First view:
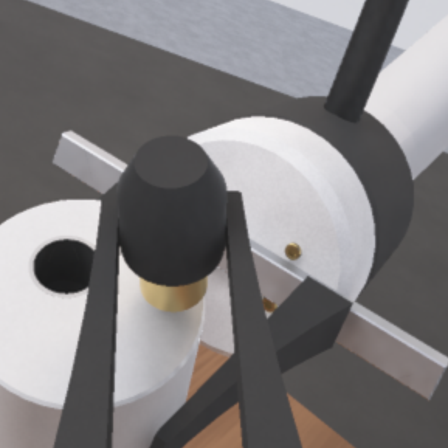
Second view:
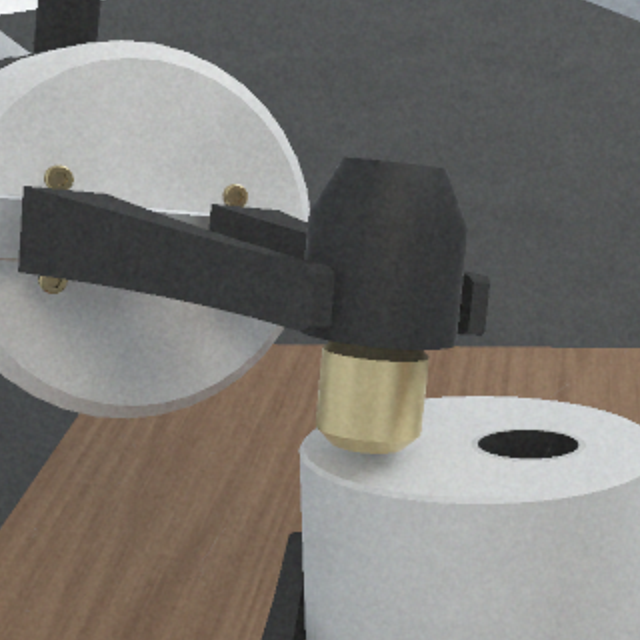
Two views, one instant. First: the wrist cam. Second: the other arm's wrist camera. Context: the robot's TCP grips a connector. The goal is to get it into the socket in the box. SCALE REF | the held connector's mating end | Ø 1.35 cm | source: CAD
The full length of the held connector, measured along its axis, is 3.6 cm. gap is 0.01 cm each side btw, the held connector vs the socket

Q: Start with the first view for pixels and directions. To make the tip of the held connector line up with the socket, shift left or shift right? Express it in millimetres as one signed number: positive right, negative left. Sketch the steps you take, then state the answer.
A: Tip at (173, 289), socket at (66, 265)
Gap along the axis ≈ 2.3 mm
Pushed straight in, it lands at (172, 296)
Its miss has a component of 108.4 px right
Scale that way ≈ 4.92 px/mm
Offset = 108.4 / 4.92 = 22.0 mm
Final answer: -22.0
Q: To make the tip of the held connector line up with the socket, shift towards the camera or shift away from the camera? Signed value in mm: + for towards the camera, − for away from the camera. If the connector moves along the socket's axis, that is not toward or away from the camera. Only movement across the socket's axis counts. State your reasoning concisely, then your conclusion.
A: The first view: tip at (173, 289), socket at (66, 265)
The second view: tip at (367, 444), socket at (528, 443)
Let g be the gap along the axis, d the offset away from the first view's camera, and s the offset to the right in the first view
s ≈ 22.1 mm
In the first view it looks -3.7 mm out along the axis: 0.61 g + 0.79 d - 0.08 s = -3.7
In the second view it looks -0.3 mm out along the axis: 0.96 g - 0.24 d - 0.16 s = -0.3
Solving: g = 2.3 mm, d = -4.2 mm
Final answer: -4.2
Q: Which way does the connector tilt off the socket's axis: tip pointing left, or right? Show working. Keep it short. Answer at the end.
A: Tip at (173, 289)
30 mm back along its center line: (171, 183)
If it were straight, that would be at (193, 185)
The difference has a component of 21.8 px left
At about 5.6 px/mm, that's 21.8 / 5.6 = 3.9 mm
Its back end leans asin(3.9 / 30) = 7° that way, so its tip points right
Final answer: Right
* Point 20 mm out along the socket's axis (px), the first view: (71, 199)
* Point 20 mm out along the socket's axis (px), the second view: (529, 298)
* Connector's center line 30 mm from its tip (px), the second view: (390, 209)
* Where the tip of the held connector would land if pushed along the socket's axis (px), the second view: (367, 461)
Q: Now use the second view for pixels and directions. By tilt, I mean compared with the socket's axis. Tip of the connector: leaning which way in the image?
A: Left
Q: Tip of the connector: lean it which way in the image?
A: Right
